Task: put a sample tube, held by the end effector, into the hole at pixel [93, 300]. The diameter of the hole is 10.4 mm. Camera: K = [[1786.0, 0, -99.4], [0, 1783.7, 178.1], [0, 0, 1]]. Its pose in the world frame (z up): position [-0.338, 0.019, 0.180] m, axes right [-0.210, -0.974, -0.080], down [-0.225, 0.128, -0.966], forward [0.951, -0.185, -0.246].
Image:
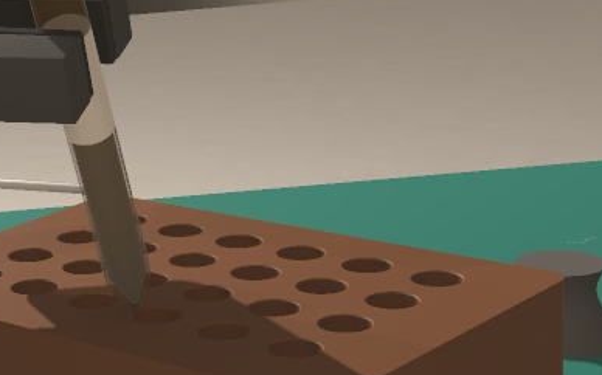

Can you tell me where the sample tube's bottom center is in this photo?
(135, 303)
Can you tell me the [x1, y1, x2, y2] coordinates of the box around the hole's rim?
[69, 292, 118, 308]
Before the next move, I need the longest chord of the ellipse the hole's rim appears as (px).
49
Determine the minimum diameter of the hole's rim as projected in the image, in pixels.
16
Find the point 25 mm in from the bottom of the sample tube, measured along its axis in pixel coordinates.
(112, 215)
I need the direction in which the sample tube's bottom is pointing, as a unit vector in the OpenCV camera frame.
[0.26, 0.75, 0.61]
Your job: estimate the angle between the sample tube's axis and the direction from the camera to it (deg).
46
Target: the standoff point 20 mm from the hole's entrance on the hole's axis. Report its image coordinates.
(88, 210)
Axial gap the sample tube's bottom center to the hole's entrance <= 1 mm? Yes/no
yes
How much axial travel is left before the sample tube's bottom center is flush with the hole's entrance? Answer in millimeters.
1 mm
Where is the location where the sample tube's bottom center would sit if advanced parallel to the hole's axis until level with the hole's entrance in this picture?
(135, 306)
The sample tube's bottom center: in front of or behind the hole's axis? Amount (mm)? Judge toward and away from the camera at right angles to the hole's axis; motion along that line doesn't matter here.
5 mm in front
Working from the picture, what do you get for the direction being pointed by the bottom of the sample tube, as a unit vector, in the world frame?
[0.36, -0.27, -0.89]
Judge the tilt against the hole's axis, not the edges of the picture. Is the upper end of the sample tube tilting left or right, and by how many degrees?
Left, 9 degrees
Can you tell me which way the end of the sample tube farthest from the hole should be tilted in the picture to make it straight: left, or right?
Right
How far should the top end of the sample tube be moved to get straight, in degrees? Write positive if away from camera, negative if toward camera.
+26°
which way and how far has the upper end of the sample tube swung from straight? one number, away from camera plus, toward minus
-26°
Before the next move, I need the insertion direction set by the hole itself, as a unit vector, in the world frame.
[0.00, 0.00, -1.00]
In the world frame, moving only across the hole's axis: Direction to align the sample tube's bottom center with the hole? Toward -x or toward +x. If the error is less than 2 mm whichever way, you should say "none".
+x
